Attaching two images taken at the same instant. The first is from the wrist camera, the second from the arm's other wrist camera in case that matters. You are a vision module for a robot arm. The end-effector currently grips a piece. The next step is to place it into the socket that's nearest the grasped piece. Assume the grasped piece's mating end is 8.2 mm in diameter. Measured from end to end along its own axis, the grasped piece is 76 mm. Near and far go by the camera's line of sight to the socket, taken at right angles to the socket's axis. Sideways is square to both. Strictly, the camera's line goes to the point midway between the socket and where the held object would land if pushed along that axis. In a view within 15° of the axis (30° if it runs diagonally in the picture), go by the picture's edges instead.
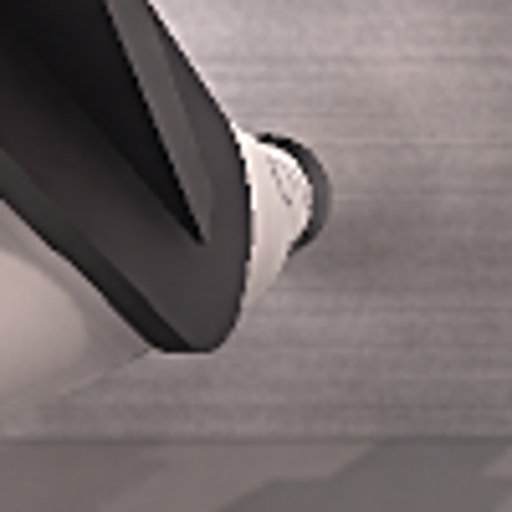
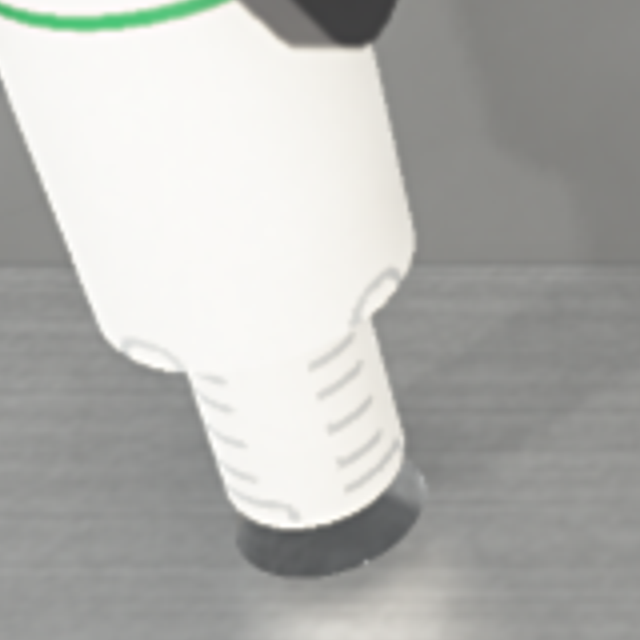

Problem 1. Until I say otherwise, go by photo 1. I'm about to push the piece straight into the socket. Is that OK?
Yes. It's lined up and straight, so guide it straight in.
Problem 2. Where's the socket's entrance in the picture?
(269, 195)
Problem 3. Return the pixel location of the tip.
(255, 199)
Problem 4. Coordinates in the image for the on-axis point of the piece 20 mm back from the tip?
(143, 228)
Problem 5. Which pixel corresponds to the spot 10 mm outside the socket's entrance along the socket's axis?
(218, 208)
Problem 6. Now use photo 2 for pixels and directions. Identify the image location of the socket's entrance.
(330, 510)
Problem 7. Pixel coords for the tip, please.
(317, 468)
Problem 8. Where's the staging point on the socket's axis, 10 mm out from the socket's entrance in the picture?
(284, 360)
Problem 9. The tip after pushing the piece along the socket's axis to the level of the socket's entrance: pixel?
(330, 510)
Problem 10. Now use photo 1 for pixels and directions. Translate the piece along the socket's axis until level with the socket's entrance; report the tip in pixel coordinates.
(269, 195)
